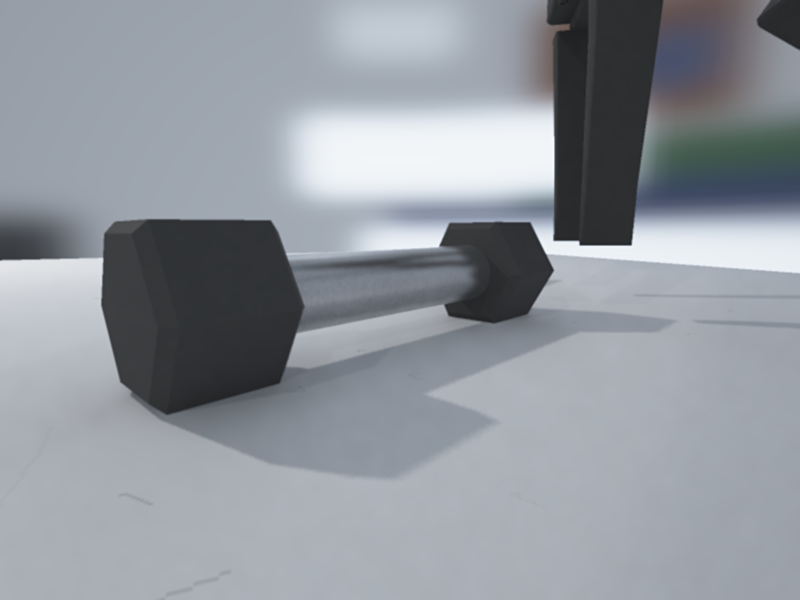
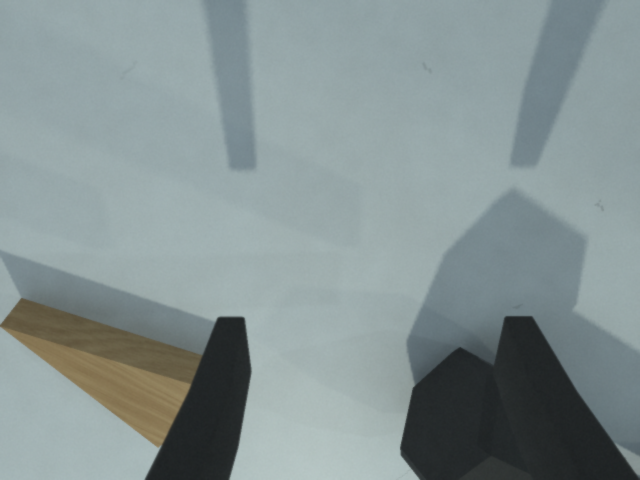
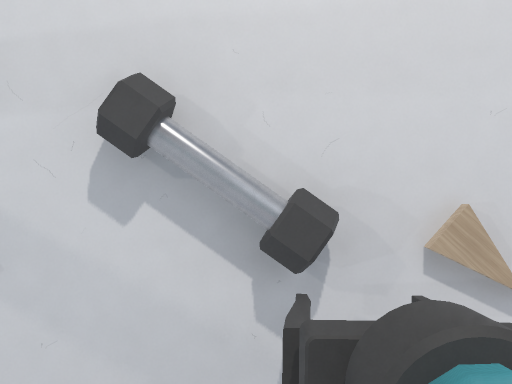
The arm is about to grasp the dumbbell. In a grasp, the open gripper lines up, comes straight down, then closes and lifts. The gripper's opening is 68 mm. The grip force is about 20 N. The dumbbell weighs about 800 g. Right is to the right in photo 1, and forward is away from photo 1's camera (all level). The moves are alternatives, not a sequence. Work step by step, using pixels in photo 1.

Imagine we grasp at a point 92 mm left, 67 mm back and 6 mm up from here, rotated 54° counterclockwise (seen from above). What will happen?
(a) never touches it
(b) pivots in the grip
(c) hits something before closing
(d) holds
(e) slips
Open fingertips: [360, 234] and [490, 234]
Their height above the table: 39 mm
Way in: clear.
Between the pads: nothing. They close 5 mm short of it.
Answer: a

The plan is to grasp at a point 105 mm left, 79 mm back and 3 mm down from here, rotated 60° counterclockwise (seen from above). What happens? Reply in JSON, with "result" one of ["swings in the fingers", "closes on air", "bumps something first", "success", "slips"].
Open fingertips: [322, 257] and [465, 263]
Their height above the table: 30 mm
Way in: clear.
The fingers overlap it by 4 mm from their tips.
They meet a corner or a slope.
That's too steep for friction to hold.
Answer: {"result": "slips"}
